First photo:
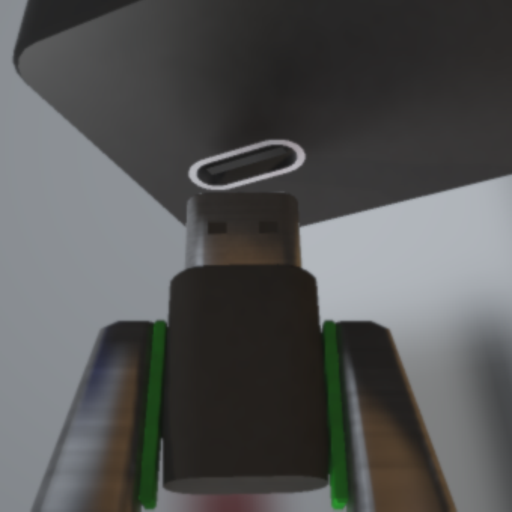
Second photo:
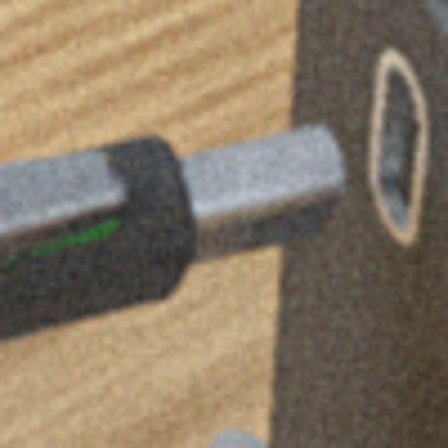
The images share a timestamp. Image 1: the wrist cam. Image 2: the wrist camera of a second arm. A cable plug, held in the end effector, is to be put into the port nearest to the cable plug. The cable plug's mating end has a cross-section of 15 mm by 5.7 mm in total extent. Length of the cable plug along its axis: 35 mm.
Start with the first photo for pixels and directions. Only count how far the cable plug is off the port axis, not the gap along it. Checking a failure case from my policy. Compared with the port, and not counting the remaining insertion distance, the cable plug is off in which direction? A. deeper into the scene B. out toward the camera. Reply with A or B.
B
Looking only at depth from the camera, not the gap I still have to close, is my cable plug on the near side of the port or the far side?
It's on the near side.
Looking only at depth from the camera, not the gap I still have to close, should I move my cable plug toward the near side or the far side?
Toward the far side.
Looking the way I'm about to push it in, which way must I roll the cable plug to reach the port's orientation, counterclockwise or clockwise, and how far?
Counterclockwise, 26.1°.
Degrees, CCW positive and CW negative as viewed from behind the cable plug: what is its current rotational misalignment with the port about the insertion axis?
-26.1°
